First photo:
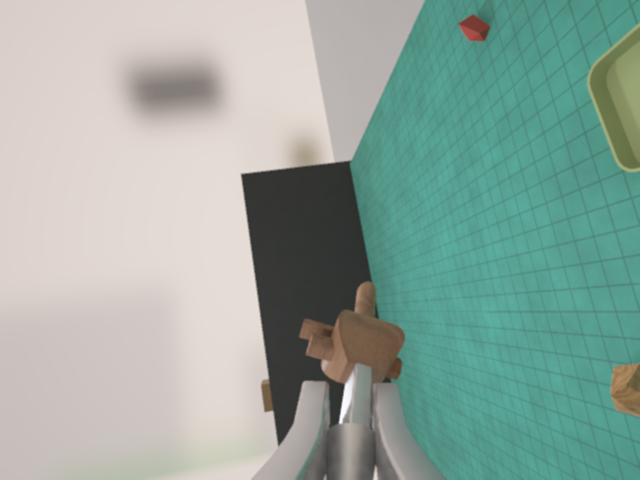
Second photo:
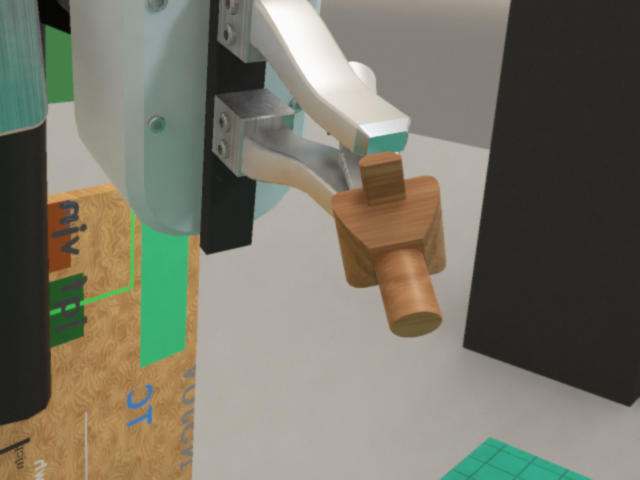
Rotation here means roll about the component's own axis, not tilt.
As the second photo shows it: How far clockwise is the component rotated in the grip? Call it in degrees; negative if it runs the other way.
-16
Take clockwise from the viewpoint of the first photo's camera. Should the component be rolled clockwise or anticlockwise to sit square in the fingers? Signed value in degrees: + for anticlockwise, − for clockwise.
16
